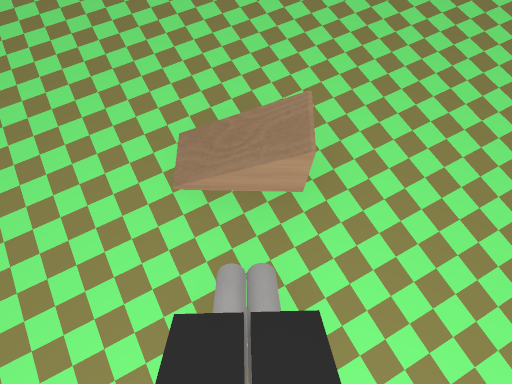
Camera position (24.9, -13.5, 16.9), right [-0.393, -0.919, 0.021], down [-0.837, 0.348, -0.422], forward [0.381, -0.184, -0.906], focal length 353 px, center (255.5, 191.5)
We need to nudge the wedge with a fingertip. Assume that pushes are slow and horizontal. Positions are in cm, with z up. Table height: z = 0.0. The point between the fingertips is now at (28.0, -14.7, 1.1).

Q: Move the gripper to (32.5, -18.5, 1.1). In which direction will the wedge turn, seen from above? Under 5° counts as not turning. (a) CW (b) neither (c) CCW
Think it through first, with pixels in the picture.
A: The push goes from (246, 275) to (279, 164).
In the picture, it goes mostly up.
The center of mass is at (257, 150).
The push's line passes right of the center of mass.
Pushing up, right of the center of mass, turns it counterclockwise.
Answer: c
